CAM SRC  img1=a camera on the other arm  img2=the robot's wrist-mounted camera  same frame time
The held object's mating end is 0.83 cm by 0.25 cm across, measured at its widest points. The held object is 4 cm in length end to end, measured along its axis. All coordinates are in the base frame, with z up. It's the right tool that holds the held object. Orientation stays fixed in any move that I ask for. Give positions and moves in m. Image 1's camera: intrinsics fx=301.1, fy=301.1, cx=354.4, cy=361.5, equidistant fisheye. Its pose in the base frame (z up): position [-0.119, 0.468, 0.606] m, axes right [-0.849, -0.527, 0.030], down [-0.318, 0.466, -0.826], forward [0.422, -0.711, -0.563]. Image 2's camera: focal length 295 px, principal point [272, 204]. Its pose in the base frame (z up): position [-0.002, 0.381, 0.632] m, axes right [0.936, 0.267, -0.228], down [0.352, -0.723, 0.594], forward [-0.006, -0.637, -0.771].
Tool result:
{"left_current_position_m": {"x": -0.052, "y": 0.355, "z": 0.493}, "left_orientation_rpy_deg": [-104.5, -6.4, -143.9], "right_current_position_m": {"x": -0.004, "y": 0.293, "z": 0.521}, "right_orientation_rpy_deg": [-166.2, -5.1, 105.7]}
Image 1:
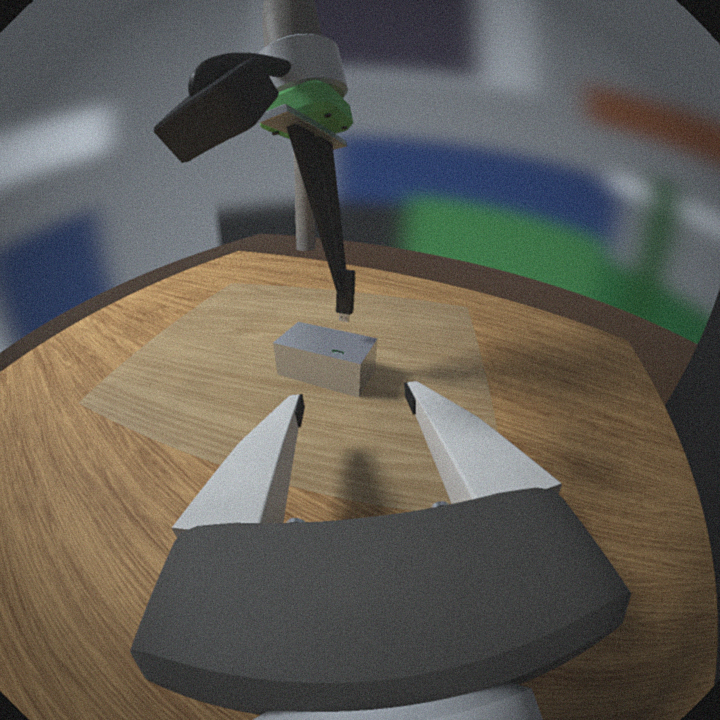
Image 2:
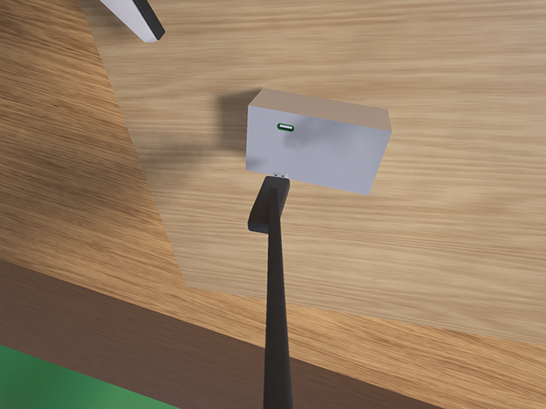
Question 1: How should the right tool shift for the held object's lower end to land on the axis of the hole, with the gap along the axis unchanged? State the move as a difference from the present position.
{"x": -0.006, "y": 0.018, "z": 0.000}
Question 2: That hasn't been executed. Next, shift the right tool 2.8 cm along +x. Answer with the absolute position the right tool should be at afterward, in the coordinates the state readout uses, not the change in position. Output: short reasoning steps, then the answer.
Now at {"x": -0.004, "y": 0.293, "z": 0.521}
Move by {"x": 0.028, "y": 0.000, "z": 0.000}
x: -0.004 + 0.028 = 0.024
y: 0.293 + 0.000 = 0.293
z: 0.521 + 0.000 = 0.521
Final answer: {"x": 0.024, "y": 0.293, "z": 0.521}
